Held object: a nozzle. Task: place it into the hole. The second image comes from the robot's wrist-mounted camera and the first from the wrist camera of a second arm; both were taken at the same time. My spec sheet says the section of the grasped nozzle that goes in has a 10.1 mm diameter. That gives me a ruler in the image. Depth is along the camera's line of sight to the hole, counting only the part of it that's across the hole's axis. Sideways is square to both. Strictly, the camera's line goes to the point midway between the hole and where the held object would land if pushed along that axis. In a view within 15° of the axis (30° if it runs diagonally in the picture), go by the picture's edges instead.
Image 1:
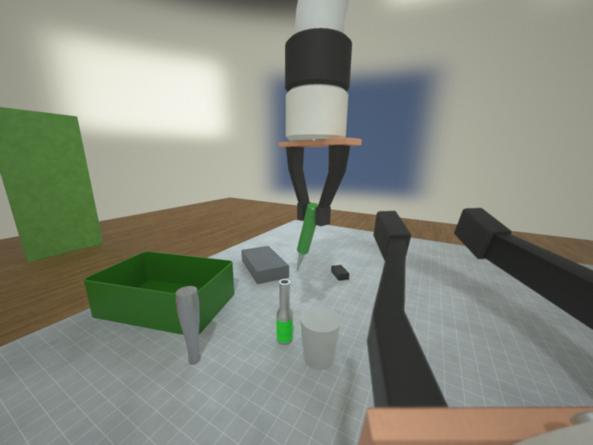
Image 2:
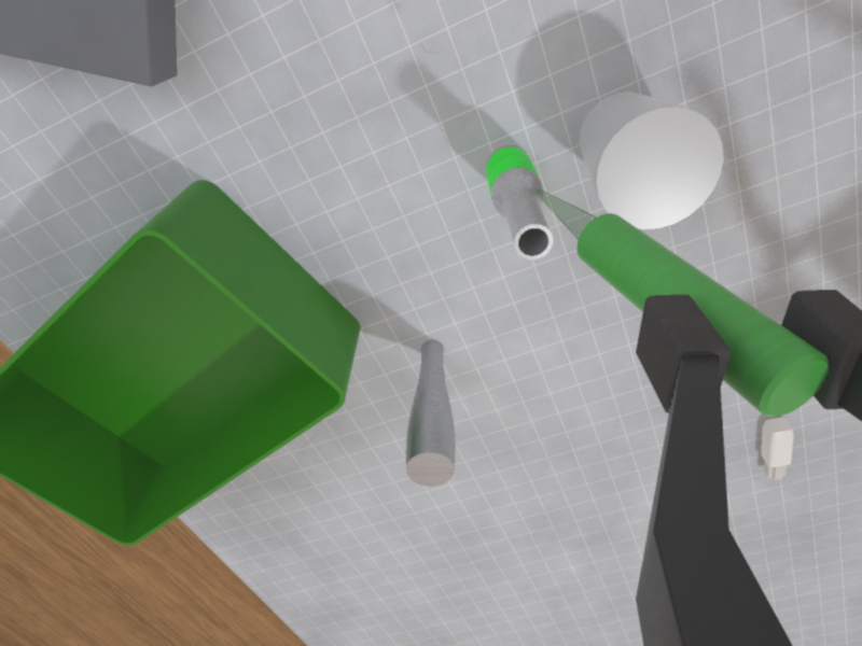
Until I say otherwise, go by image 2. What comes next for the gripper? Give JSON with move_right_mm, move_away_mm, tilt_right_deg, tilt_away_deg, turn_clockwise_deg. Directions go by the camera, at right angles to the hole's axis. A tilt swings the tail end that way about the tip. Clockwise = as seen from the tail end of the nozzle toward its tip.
{"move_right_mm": -7.9, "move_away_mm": 21.7, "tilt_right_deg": -17, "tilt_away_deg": -12, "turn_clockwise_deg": 0}
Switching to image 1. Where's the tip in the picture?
(297, 270)
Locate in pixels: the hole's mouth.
(284, 281)
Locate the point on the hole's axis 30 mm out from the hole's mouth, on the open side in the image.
(284, 261)
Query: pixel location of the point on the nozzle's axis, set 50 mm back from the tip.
(304, 243)
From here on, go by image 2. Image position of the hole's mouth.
(533, 242)
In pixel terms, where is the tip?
(538, 191)
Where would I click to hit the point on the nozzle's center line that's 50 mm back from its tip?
(625, 258)
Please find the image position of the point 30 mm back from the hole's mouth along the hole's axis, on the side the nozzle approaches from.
(546, 279)
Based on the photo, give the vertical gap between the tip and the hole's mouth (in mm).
8.7 mm
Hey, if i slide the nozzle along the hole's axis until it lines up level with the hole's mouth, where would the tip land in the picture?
(534, 183)
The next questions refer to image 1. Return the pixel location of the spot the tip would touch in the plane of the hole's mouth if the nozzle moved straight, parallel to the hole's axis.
(297, 276)
